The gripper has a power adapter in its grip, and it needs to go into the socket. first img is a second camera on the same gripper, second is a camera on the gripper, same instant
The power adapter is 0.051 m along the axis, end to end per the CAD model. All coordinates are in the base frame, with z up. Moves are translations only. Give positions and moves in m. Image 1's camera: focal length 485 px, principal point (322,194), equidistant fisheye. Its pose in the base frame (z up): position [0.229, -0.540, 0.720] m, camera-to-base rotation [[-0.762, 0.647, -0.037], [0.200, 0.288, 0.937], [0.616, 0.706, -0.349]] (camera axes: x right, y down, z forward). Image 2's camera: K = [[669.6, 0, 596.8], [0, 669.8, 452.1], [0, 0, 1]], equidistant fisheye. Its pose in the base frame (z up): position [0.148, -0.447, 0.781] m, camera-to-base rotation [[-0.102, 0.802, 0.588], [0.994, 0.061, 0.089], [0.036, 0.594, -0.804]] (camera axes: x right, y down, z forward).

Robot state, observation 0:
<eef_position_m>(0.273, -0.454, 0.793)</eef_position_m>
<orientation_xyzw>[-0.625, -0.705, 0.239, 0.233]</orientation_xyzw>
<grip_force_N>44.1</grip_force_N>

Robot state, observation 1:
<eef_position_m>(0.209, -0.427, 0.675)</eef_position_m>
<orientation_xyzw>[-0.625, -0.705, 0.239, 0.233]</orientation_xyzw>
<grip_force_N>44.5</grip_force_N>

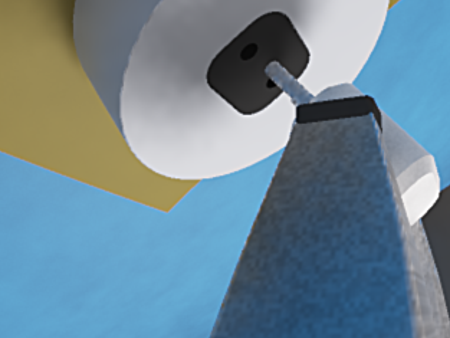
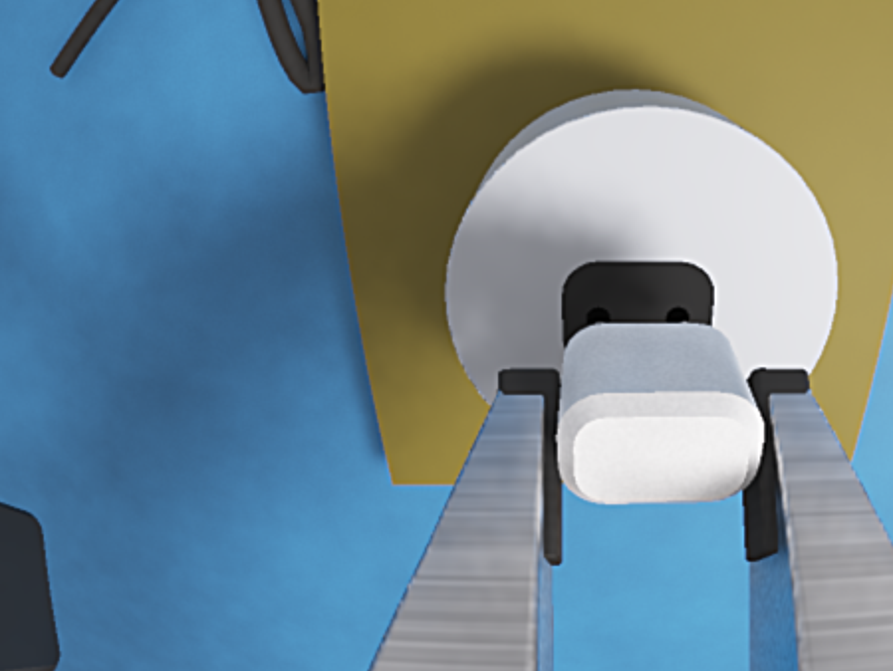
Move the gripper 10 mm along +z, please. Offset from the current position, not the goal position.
(0.000, 0.000, 0.010)
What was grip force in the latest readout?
44.5 N
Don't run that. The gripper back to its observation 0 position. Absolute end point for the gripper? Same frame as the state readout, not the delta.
(0.273, -0.454, 0.793)
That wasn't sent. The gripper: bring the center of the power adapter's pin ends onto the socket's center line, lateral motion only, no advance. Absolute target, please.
(0.210, -0.427, 0.675)
